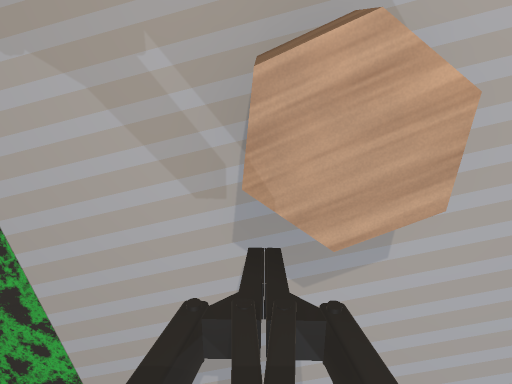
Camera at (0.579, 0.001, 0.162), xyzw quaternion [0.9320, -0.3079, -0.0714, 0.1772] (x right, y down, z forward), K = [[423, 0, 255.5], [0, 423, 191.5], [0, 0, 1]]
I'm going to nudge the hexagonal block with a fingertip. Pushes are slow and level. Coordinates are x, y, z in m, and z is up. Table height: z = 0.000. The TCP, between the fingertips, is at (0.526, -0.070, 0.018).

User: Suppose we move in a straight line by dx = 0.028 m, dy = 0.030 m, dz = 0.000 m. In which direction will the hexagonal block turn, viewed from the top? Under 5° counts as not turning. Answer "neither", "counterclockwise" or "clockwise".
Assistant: clockwise
